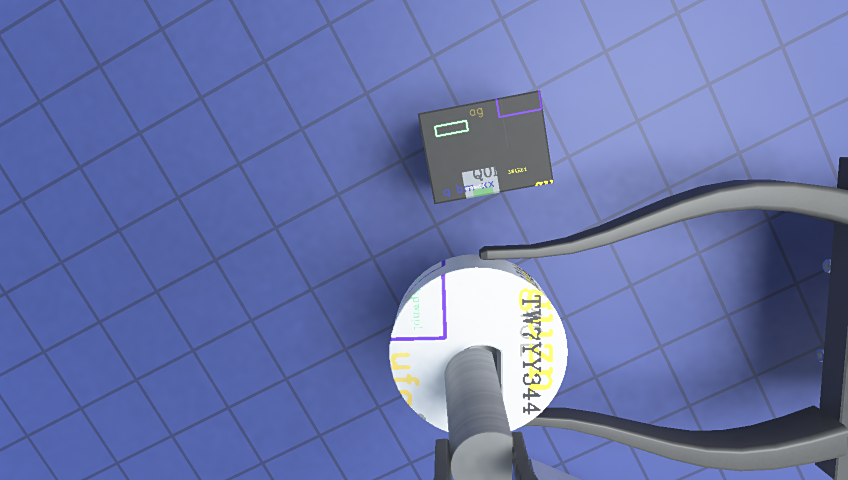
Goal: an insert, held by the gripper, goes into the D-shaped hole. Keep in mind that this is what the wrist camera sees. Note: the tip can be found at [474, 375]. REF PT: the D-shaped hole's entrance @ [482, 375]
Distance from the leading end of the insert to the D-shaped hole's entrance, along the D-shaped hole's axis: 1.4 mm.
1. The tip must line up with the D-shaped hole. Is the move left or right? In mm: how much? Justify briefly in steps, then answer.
Tip at [474, 375], D-shaped hole at [482, 375]
Gap along the axis ≈ 1.4 mm
Pushed straight in, it lands at [474, 373]
Its miss has a component of 7.9 px left
Scale that way ≈ 3.15 px/mm
Offset = 7.9 / 3.15 = 2.5 mm
Answer: Right, 2.5 mm
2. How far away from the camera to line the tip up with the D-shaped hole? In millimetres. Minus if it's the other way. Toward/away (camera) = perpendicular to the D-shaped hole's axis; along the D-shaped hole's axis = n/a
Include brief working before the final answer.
Tip at [474, 375], D-shaped hole at [482, 375]
Gap along the axis ≈ 1.4 mm
Pushed straight in, it lands at [474, 373]
Its miss has a component of 3.3 px toward the camera
Scale that way ≈ 2.98 px/mm
Offset = 3.3 / 2.98 = 1.1 mm
Answer: +1.1
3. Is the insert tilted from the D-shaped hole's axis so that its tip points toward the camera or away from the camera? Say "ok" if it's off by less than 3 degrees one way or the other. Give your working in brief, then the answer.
If it were straight, the insert would be seen about 23° from end-on
It's seen about 30° from end-on
Its rear end leans 30 - 23 = 7° away from the camera, so its tip points toward the camera
Answer: Toward
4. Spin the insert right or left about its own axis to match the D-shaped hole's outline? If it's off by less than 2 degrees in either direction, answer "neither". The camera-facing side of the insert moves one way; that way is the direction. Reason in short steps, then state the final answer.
Across its tip, its midline runs from [450, 376] to [498, 374]
Matched to the D-shaped hole, that would run from [450, 376] to [498, 374]
So it's rolled about 0°
Answer: neither
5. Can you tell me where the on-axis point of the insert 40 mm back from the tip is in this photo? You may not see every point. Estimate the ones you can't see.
[488, 456]
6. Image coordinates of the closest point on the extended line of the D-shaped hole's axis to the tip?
[482, 377]
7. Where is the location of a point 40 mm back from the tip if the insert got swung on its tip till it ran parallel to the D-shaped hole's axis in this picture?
[482, 438]
